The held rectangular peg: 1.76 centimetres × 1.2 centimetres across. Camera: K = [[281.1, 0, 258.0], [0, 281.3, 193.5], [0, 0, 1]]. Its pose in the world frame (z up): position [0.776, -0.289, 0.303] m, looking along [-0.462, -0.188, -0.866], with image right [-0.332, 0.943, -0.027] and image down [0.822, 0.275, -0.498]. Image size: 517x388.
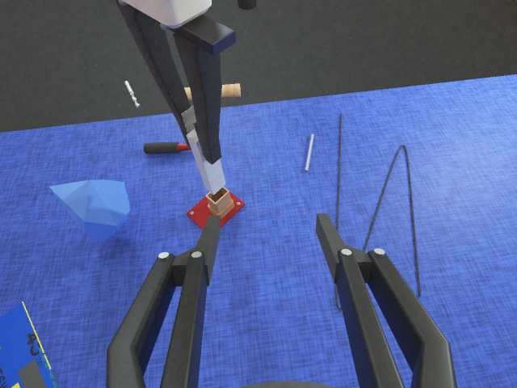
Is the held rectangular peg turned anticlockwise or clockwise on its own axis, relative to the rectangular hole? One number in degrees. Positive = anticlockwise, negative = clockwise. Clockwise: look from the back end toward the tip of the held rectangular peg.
0.0

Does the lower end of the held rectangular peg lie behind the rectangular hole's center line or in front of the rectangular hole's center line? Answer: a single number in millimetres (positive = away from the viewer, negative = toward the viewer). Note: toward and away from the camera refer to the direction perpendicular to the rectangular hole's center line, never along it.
-1.1

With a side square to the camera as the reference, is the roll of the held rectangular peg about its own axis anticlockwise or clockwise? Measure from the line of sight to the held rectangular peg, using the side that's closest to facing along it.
Anticlockwise

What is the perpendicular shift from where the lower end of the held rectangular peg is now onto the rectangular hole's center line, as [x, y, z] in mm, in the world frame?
[-0.4, -1.2, 0.0]

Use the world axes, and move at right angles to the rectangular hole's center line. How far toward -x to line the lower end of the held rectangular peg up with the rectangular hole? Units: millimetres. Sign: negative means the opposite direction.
+0.4

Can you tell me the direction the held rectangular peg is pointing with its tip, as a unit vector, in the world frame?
[0.00, 0.00, -1.00]
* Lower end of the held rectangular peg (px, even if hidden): x=216, y=186
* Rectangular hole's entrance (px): x=217, y=193
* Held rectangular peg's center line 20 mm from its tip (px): x=212, y=175
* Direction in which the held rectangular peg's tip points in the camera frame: [0.03, 0.50, 0.87]
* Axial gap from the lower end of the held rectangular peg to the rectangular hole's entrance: 16.1 mm
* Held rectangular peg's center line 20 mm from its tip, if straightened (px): x=212, y=175
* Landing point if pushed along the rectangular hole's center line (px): x=218, y=194
